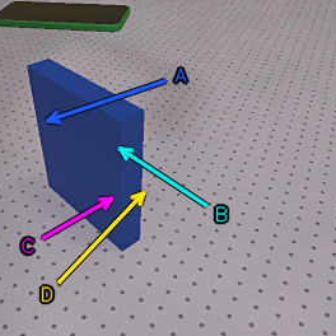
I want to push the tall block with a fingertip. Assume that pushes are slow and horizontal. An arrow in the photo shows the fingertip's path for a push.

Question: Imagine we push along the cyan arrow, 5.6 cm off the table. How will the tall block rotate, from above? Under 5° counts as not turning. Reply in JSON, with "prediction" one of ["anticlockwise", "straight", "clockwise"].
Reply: {"prediction": "straight"}
